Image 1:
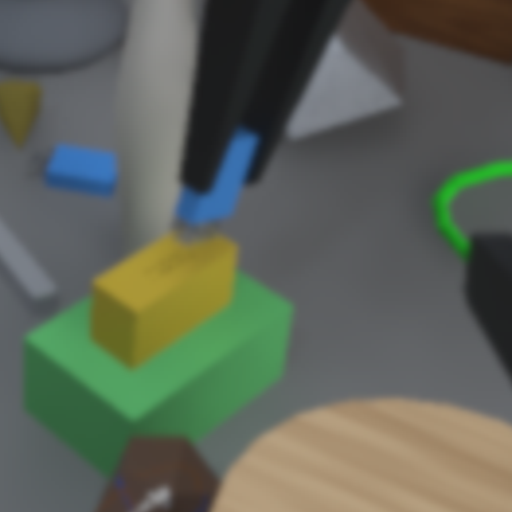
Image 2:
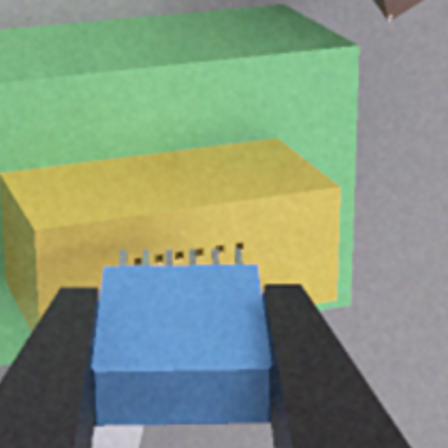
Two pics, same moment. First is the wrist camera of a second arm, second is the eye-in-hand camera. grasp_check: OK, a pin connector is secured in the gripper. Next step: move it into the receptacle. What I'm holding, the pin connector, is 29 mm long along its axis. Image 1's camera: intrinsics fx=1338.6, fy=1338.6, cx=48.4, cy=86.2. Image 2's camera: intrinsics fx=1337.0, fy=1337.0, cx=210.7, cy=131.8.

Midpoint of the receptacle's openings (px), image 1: (169, 263)
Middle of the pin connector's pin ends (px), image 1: (194, 239)
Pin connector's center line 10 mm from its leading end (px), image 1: (206, 204)
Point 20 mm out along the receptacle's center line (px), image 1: (175, 200)
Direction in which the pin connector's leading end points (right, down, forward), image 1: [-0.25, 0.91, 0.32]
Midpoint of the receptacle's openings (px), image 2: (189, 264)
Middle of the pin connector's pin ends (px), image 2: (180, 262)
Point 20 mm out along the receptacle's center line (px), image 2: (252, 338)
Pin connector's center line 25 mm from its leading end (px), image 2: (182, 374)
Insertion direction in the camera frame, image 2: [-0.34, -0.30, 0.89]
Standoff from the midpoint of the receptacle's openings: 8.0 mm
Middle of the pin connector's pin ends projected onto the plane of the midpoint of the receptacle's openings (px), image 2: (158, 236)
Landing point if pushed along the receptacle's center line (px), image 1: (191, 264)
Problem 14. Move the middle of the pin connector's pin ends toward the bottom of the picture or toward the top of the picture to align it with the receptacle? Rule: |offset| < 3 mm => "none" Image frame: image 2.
Down
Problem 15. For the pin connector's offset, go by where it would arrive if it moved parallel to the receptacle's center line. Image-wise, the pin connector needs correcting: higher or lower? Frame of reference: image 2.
Lower
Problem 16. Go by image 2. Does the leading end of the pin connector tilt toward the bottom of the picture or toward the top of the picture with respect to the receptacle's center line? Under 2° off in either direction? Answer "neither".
neither
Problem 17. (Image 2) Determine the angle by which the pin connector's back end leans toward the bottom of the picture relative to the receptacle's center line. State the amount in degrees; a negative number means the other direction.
0
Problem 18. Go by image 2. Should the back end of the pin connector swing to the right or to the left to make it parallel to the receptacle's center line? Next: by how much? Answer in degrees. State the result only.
Right, 19°
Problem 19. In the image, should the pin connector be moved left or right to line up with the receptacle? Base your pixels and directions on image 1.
Left
